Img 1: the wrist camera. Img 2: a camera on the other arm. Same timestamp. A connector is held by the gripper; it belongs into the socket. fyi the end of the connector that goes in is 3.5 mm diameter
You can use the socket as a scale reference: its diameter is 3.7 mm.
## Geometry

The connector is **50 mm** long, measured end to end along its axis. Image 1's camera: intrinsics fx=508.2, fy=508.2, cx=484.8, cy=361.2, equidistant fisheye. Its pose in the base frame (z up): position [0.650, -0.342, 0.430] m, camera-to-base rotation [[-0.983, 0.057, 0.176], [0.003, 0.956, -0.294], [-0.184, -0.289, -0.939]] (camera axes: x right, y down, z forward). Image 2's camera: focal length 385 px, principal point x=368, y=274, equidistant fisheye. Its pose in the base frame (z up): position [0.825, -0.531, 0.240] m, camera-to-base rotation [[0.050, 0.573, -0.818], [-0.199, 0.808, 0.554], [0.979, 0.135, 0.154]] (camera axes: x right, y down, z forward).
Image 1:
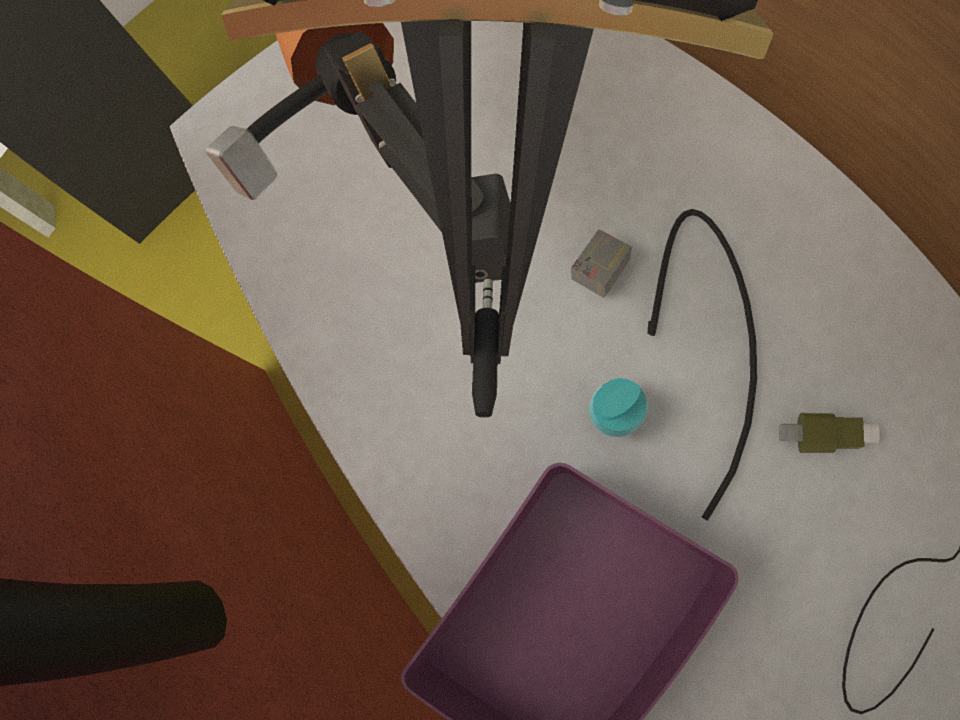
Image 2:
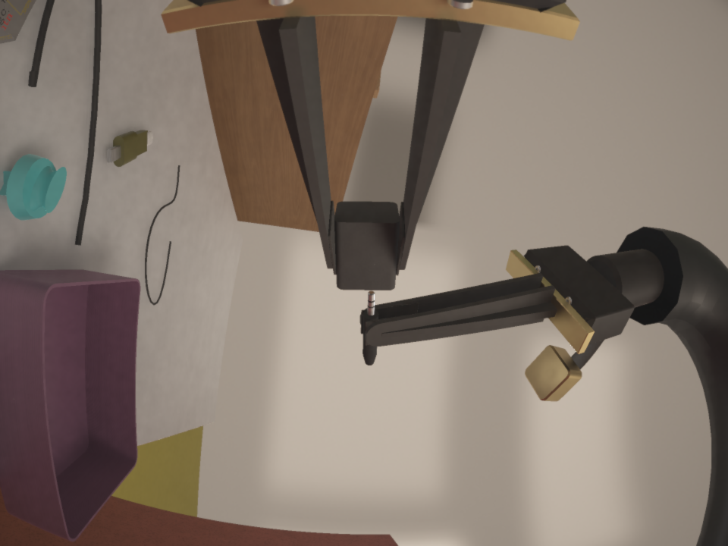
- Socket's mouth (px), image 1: x=480, y=274
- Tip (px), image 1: x=488, y=280
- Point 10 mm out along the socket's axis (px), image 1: x=479, y=295
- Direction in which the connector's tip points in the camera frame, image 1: [0.03, -0.89, 0.46]
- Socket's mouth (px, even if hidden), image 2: x=349, y=280
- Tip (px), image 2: x=371, y=292
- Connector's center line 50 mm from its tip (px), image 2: x=369, y=361
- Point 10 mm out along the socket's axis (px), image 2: x=349, y=297
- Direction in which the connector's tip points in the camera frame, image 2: [0.02, -0.82, -0.57]
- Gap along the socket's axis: 0.0113 m
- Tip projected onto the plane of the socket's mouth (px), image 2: x=371, y=273
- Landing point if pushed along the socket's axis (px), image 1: x=489, y=256
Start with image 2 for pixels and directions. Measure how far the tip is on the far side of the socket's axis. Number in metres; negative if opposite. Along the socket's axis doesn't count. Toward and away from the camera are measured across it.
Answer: 0.0058
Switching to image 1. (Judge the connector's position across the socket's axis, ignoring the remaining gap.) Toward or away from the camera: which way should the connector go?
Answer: Away from the camera
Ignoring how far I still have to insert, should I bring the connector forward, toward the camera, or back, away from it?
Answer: I should bring it back.
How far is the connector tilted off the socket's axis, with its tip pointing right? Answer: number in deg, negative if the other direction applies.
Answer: 0
